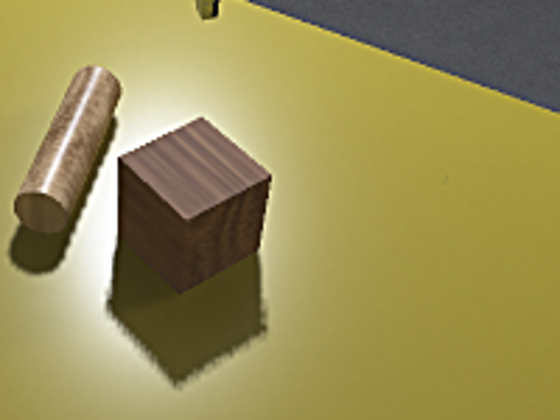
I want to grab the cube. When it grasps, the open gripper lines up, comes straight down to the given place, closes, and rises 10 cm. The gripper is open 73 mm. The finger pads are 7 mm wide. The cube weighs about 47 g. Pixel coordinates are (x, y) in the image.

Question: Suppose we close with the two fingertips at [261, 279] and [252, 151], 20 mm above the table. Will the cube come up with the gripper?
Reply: No.
